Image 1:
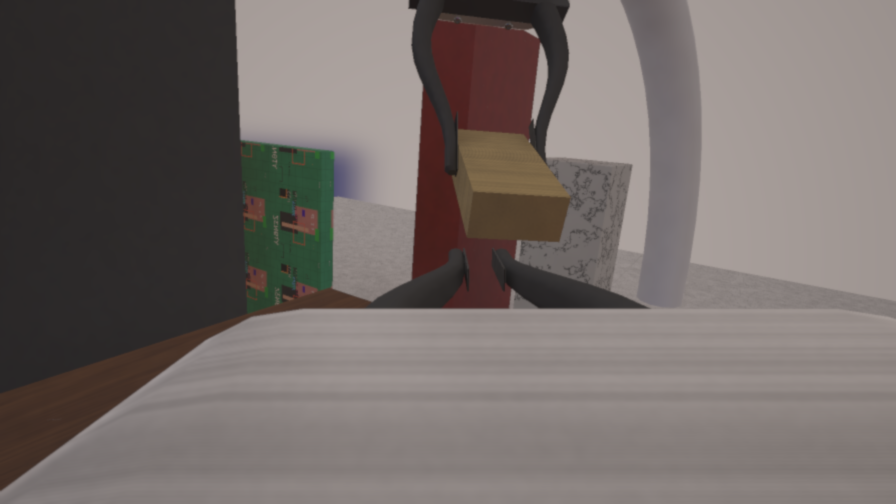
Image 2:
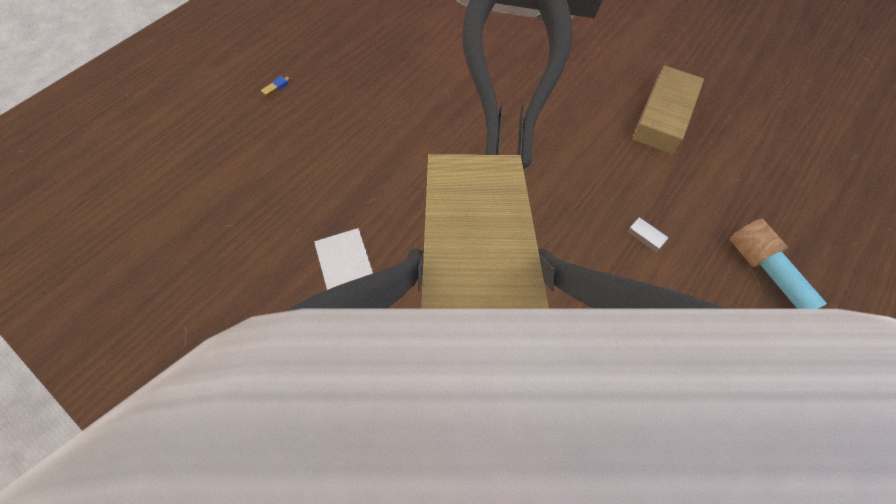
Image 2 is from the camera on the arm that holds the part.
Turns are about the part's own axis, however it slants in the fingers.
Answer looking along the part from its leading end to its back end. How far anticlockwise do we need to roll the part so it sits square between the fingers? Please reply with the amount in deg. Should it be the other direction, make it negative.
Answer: -0.7
